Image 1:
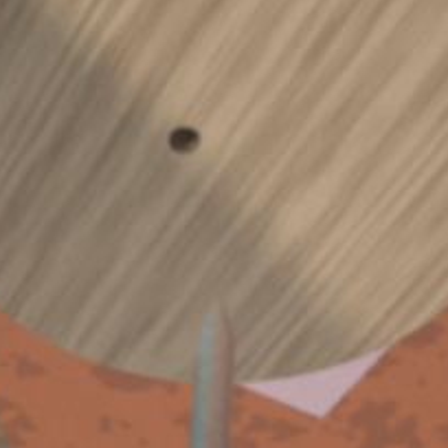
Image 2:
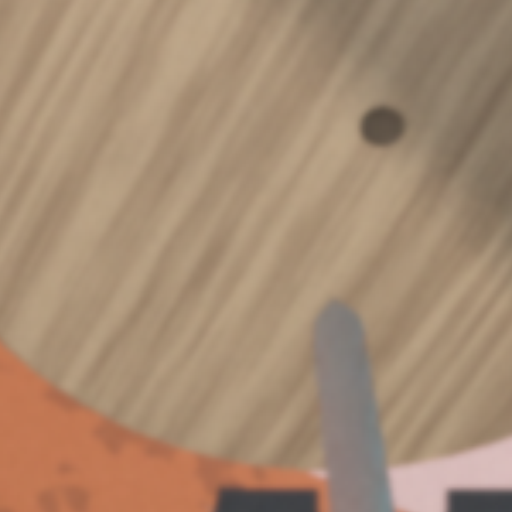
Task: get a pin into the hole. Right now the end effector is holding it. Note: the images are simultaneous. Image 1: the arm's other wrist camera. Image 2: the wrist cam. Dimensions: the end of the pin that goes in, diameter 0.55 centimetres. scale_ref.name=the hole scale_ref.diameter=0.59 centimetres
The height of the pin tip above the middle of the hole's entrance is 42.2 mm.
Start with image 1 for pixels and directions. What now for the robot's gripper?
Tilt the pin's tail end 10.2° towards the camera, pivoting on its tip. Shift the pin 7 mm left. Then push it straight in.
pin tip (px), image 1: (219, 298)
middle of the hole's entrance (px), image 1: (184, 140)
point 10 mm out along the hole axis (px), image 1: (182, 172)
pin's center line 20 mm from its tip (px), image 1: (211, 410)
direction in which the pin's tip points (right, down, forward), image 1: [0.08, -0.71, 0.70]
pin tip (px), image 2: (333, 301)
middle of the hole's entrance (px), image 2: (381, 126)
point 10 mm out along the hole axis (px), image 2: (384, 162)
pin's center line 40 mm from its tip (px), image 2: (356, 469)
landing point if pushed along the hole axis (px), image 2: (329, 127)
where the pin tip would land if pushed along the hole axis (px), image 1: (222, 141)
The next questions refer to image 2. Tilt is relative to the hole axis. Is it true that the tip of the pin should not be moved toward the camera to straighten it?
No
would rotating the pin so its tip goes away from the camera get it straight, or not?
no
